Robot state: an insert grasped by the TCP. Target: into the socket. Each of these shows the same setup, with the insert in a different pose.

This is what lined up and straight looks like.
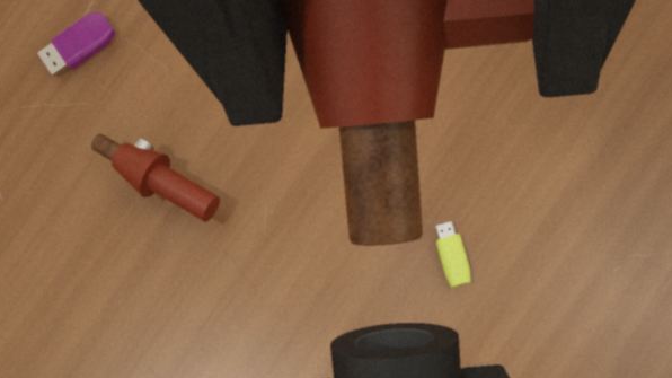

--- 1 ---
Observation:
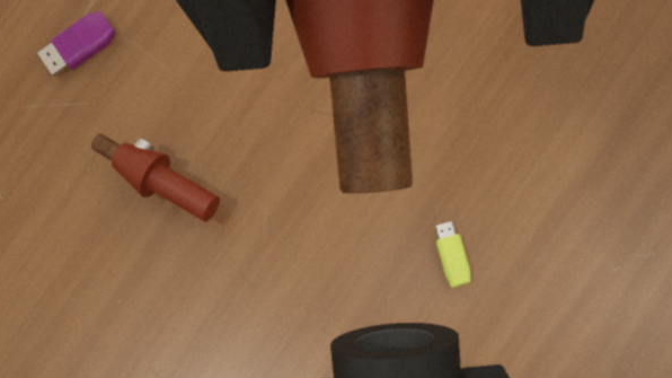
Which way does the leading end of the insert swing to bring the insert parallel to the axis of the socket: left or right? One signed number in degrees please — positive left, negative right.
0

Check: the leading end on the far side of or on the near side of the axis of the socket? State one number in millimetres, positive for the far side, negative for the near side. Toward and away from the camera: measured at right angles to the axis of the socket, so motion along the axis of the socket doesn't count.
2.2

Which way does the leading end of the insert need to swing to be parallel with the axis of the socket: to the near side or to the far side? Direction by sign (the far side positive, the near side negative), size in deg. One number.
0

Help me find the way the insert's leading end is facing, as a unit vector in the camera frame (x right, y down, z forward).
[0.09, 0.97, 0.23]

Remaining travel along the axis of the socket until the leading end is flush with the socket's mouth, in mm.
18.2 mm

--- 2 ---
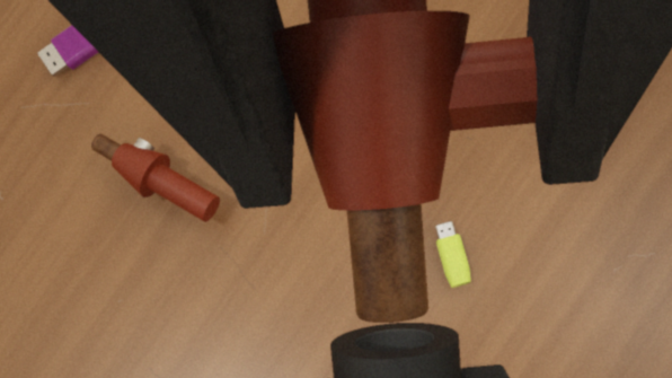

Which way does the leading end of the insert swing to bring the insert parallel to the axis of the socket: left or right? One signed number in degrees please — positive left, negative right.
0

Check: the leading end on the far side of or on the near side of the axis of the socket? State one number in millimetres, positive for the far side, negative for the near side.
0.0

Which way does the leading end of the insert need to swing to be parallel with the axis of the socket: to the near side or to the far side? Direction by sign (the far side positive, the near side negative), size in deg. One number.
0

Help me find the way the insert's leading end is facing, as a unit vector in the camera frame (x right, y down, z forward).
[0.09, 0.97, 0.23]

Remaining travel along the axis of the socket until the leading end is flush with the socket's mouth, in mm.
3.2 mm

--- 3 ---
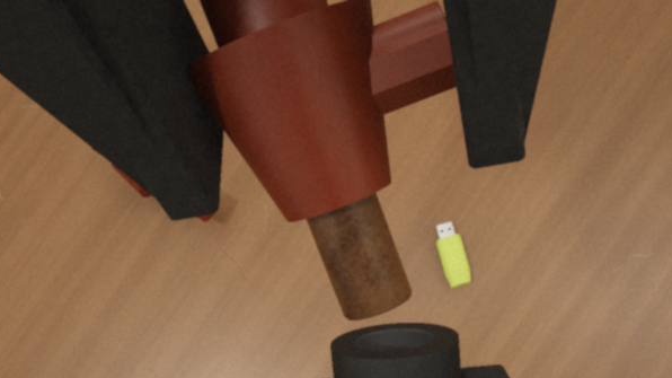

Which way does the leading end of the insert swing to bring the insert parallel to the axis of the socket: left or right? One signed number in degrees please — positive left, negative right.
15

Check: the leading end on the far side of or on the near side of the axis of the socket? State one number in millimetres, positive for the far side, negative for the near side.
0.3

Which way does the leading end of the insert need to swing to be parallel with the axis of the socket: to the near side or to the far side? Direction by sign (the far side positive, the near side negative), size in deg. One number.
-1

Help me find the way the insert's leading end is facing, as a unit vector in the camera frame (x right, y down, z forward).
[0.35, 0.91, 0.22]

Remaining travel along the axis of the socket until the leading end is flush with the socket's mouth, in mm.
4.3 mm

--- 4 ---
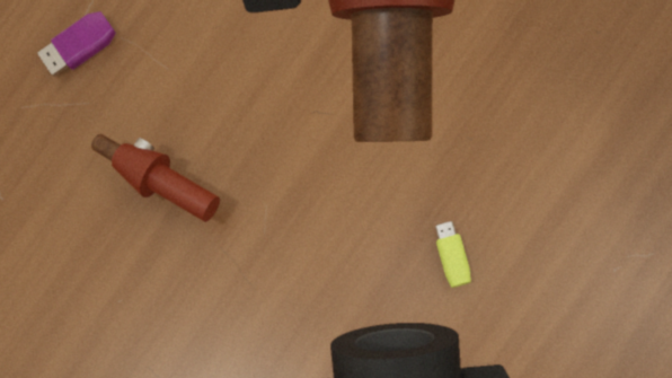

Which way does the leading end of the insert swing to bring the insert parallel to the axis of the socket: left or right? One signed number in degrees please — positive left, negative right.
-4

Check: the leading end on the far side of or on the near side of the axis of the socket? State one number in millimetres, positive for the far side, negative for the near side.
-2.6

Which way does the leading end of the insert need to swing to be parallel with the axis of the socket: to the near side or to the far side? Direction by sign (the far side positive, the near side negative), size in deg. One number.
0

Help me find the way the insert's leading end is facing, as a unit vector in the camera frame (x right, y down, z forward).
[0.02, 0.97, 0.22]

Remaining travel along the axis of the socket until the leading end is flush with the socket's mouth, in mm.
23.8 mm

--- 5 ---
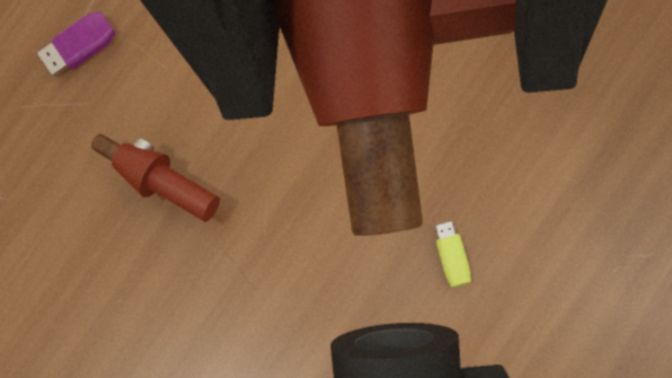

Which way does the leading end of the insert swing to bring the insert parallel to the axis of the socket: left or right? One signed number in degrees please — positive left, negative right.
3

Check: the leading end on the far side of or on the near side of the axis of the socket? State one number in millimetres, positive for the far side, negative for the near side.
3.4

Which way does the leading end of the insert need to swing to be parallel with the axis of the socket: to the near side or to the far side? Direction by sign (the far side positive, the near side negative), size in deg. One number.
3

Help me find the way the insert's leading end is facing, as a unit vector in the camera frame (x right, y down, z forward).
[0.14, 0.97, 0.18]

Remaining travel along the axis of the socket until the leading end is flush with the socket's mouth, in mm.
13.0 mm

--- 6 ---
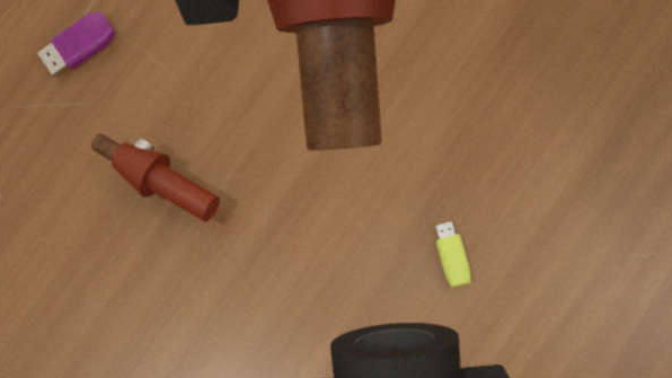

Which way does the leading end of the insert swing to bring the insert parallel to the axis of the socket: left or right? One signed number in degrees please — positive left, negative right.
-1

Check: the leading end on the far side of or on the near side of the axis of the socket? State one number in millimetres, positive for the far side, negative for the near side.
0.4

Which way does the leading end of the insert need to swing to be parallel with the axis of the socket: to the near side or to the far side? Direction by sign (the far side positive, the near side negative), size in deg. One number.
0

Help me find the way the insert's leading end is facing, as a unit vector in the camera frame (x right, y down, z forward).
[0.08, 0.97, 0.23]

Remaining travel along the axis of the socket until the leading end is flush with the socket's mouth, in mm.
23.4 mm

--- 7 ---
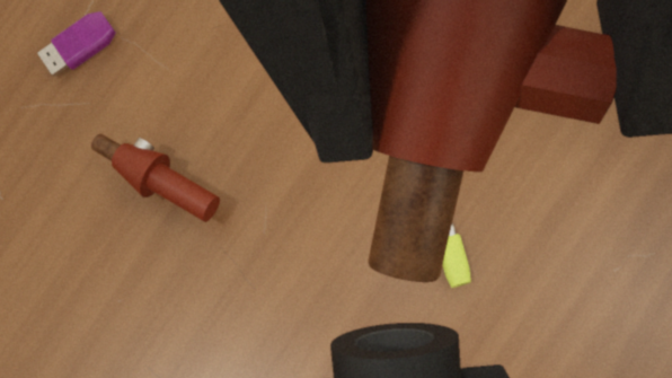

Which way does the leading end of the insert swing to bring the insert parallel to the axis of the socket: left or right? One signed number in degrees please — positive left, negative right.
-16

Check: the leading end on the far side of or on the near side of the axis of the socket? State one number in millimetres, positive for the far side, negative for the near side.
0.0

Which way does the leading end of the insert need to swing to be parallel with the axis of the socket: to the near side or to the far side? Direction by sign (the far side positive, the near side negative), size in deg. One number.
-3

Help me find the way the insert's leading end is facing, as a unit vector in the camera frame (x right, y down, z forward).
[-0.19, 0.94, 0.27]

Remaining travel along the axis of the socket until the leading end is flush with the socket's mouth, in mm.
8.3 mm
